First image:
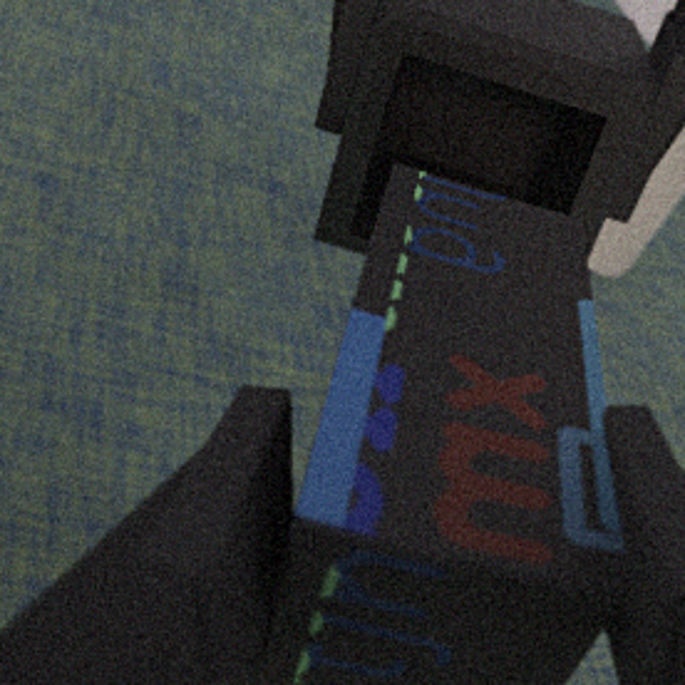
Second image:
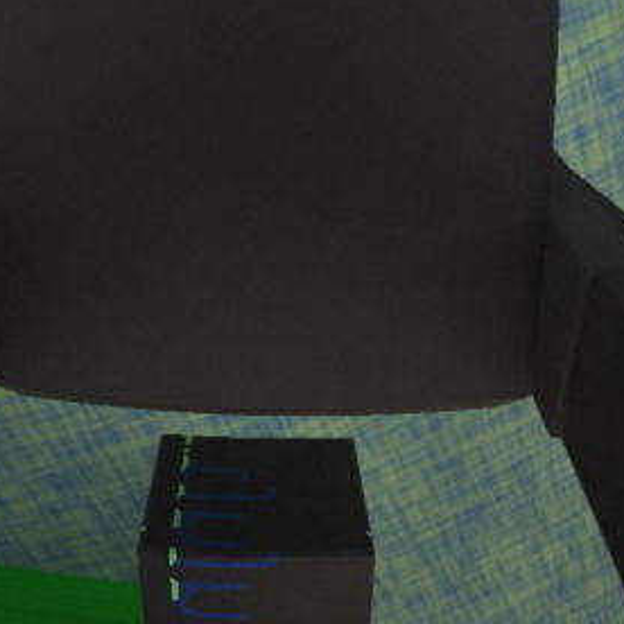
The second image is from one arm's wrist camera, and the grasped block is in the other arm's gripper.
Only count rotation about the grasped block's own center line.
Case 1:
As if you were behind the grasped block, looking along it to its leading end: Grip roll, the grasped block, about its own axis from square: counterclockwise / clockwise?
Clockwise
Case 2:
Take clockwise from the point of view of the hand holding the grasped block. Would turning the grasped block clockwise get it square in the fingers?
No
